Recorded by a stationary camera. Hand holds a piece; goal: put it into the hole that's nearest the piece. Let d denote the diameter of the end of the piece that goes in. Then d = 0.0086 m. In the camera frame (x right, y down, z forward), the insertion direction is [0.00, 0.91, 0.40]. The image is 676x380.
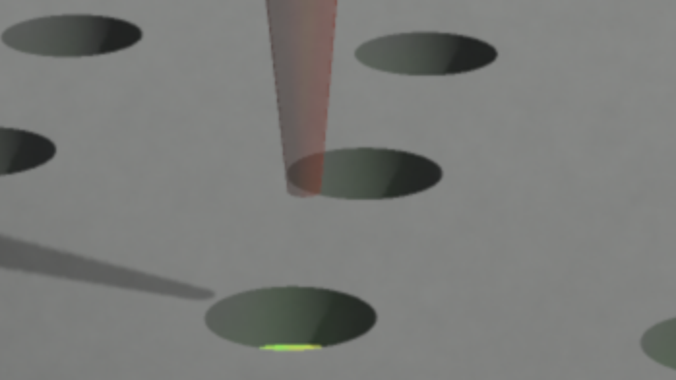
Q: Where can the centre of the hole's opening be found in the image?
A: (290, 317)
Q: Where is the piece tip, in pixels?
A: (304, 191)
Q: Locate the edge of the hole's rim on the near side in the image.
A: (290, 349)
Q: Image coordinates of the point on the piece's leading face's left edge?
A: (287, 191)
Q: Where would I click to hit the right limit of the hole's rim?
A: (377, 316)
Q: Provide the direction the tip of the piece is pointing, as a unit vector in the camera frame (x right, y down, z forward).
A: [0.00, 0.91, 0.41]
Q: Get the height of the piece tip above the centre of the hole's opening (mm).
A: 7.0 mm
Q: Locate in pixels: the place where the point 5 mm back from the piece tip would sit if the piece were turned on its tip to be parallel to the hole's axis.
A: (303, 98)
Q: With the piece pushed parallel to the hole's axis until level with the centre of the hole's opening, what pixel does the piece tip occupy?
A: (305, 317)
